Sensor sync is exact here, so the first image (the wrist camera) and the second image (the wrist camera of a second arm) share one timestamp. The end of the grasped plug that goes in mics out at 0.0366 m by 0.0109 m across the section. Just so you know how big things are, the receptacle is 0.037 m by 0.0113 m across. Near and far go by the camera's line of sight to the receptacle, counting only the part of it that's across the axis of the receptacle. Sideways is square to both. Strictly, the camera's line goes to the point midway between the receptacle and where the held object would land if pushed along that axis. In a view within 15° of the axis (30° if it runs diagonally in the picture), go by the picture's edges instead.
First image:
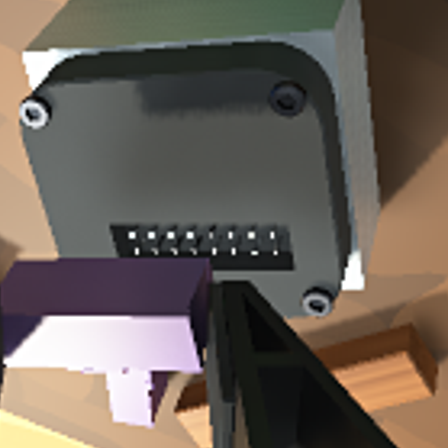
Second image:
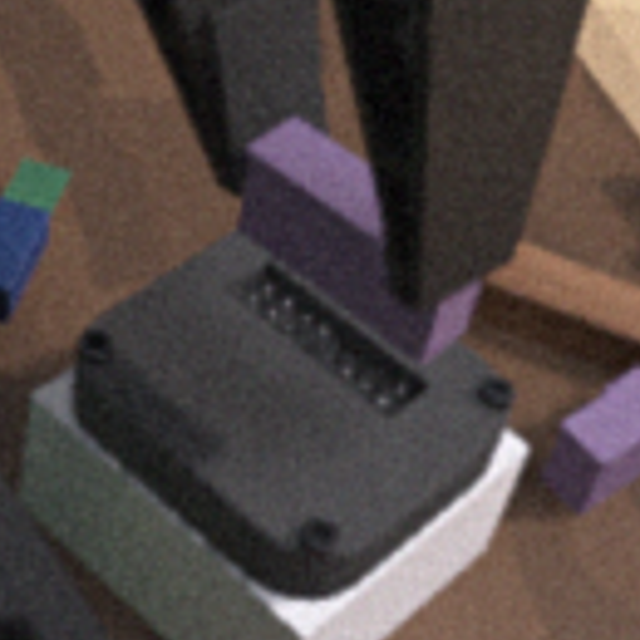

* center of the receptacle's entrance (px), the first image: x=200, y=247
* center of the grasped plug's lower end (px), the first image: x=116, y=281
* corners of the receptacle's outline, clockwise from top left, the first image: x=108, y=224, x=287, y=223, x=295, y=271, x=121, y=269
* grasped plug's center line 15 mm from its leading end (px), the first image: x=88, y=336
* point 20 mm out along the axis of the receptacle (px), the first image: x=172, y=310
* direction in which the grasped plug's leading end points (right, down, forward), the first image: [0.29, -0.58, 0.76]
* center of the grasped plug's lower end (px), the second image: x=348, y=281
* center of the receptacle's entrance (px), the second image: x=327, y=336
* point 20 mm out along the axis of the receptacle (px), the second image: x=350, y=249
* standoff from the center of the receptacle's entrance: 25.0 mm
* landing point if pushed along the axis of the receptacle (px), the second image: x=317, y=391
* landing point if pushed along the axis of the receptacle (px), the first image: x=157, y=204
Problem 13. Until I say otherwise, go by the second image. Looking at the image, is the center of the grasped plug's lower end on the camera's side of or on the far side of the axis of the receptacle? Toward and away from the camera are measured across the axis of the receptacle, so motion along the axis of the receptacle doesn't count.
camera's side
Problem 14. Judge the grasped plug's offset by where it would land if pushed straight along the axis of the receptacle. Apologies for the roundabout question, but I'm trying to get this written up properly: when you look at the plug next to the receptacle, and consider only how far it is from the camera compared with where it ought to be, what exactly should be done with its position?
Move it farther from the camera
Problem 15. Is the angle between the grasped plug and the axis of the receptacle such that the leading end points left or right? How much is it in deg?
0°
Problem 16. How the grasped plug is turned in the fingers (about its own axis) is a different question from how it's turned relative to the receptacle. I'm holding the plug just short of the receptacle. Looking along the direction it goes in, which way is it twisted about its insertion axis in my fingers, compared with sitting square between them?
Counterclockwise
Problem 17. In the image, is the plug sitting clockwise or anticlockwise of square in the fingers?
anticlockwise
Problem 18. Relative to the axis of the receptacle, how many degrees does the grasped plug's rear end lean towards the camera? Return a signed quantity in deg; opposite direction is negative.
0
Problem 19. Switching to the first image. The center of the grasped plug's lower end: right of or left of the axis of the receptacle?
left
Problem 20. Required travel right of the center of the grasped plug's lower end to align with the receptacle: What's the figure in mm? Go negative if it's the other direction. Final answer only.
11.4
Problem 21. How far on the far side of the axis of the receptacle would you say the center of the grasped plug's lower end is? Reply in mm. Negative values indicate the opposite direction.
-5.1
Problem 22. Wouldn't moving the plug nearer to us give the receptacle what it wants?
No
